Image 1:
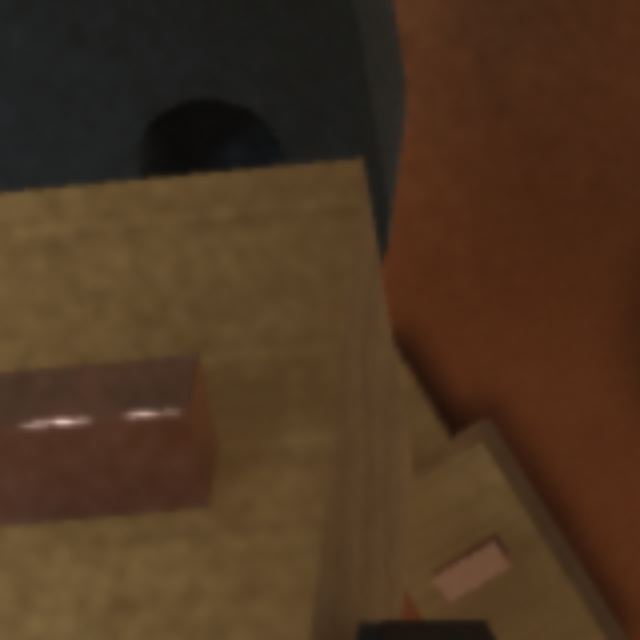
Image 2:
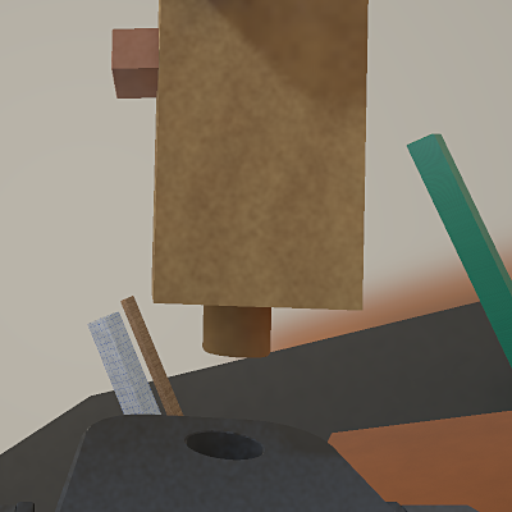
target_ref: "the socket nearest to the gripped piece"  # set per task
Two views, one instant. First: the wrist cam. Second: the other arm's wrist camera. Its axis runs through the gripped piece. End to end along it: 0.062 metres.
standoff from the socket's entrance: 10.0 mm
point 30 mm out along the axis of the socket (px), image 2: (230, 171)
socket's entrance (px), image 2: (223, 444)
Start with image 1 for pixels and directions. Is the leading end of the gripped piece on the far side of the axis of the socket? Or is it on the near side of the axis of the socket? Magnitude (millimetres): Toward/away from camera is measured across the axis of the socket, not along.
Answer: far side, 0.7 mm
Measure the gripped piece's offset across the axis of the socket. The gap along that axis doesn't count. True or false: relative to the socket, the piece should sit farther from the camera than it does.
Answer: False
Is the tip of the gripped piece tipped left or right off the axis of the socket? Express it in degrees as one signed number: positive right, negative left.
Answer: -1
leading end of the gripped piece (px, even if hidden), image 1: (213, 272)
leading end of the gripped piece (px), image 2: (235, 352)
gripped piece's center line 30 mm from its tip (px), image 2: (241, 85)
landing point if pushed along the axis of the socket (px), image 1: (235, 180)
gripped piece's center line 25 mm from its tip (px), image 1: (159, 556)
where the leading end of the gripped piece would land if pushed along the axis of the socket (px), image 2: (233, 440)
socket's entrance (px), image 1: (211, 163)
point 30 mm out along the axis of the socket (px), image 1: (133, 473)
